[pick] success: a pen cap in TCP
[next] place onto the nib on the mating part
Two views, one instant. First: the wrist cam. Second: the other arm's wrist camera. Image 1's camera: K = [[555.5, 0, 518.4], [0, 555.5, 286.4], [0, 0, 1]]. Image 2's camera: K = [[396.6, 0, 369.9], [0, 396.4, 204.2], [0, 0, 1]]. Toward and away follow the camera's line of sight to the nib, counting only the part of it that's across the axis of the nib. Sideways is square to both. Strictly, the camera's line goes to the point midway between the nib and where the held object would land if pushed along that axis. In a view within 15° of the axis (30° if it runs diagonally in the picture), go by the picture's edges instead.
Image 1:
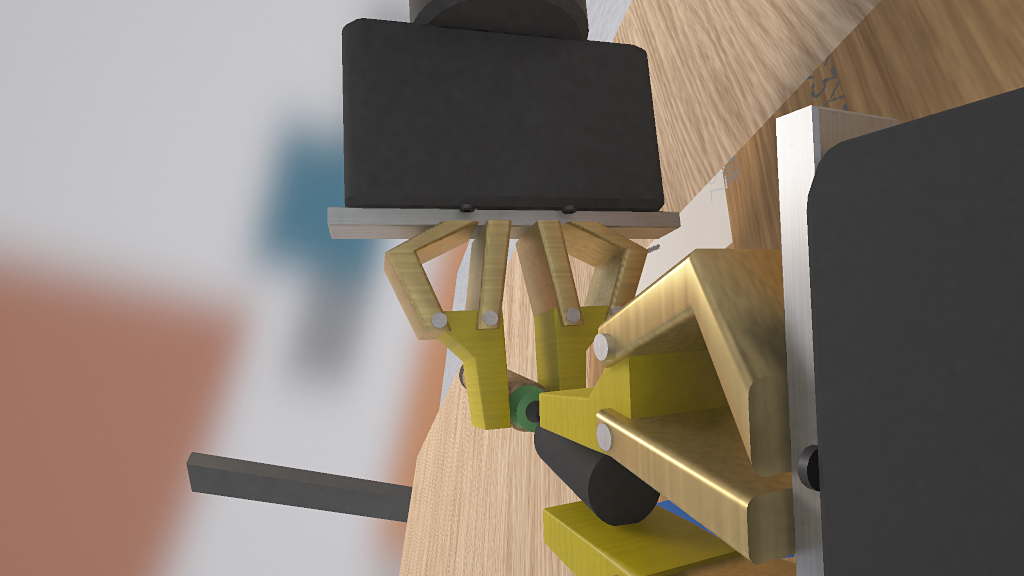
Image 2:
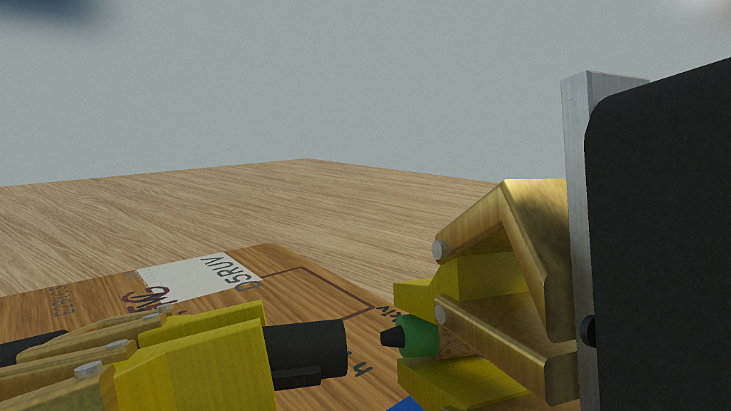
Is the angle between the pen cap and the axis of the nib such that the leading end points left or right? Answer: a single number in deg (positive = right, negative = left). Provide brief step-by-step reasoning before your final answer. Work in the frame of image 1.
Leading end at (562, 436)
30 mm back along its center line: (608, 473)
If it were straight, that would be at (608, 467)
The difference has a component of 0.1 px right
At about 4.28 px/mm, that's 0.1 / 4.28 = 0.0 mm
Its back end leans asin(0.0 / 30) = 0° that way
Answer: 0
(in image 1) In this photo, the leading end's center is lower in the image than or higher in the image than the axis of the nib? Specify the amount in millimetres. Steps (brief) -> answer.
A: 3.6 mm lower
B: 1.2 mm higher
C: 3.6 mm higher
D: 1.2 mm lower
Leading end at (562, 436), nib at (542, 415)
Gap along the axis ≈ 10.9 mm
Pushed straight on, it lands at (549, 428)
Its miss has a component of 12.8 px down in the image
Scale that way ≈ 3.51 px/mm
Offset = 12.8 / 3.51 = 3.6 mm
Answer: A
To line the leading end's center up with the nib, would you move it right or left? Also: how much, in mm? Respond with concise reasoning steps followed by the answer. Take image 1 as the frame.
Leading end at (562, 436), nib at (542, 415)
Gap along the axis ≈ 10.9 mm
Pushed straight on, it lands at (549, 428)
Its miss has a component of 7.3 px right
Scale that way ≈ 3.32 px/mm
Offset = 7.3 / 3.32 = 2.2 mm
Answer: 2.2 mm left
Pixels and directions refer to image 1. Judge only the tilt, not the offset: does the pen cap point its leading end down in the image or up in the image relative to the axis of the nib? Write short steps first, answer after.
Leading end at (562, 436)
30 mm back along its center line: (608, 473)
If it were straight, that would be at (608, 467)
The difference has a component of 5.9 px down in the image
At about 4.67 px/mm, that's 5.9 / 4.67 = 1.3 mm
Its back end leans asin(1.3 / 30) = 2° that way, so its leading end points up in the image
Answer: up
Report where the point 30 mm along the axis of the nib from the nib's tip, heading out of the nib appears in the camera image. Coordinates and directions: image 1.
(580, 439)
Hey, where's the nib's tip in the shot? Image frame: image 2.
(381, 338)
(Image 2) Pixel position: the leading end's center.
(343, 346)
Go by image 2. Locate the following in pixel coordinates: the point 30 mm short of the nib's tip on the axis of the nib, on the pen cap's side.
(278, 352)
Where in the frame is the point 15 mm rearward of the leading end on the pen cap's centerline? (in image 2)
(292, 352)
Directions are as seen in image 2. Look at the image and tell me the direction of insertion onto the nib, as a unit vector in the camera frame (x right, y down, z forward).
[0.97, -0.04, 0.25]
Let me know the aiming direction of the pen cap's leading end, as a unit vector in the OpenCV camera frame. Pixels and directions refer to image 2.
[0.98, -0.04, 0.21]
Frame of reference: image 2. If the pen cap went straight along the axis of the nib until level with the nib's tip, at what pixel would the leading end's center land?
(378, 342)
